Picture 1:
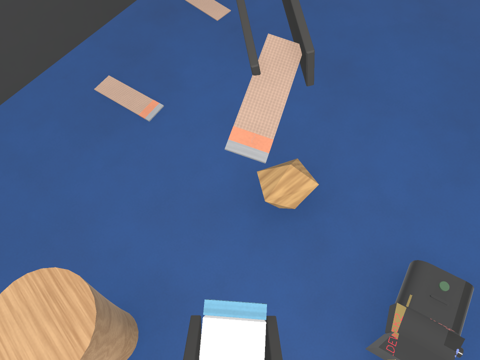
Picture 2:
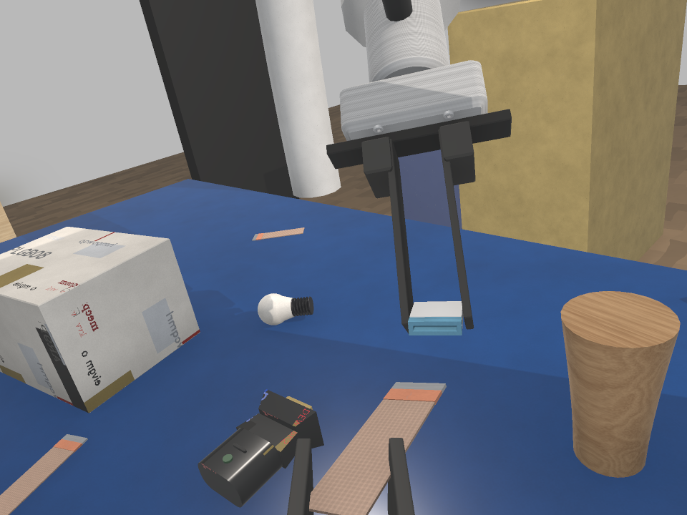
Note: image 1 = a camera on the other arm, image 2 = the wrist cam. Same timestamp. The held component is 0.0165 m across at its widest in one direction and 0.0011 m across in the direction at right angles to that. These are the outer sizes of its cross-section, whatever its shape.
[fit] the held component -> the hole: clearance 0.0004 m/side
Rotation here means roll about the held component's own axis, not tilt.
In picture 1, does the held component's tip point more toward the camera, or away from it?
Toward
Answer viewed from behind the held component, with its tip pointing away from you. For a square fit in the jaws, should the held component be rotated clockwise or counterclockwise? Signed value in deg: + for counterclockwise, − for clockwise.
-15.2
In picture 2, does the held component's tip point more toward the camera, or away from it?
Away
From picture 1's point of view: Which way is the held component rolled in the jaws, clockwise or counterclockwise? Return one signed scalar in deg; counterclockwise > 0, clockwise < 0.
-15.2
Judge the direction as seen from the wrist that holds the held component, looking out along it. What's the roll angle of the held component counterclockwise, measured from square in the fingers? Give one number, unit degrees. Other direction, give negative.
15.2
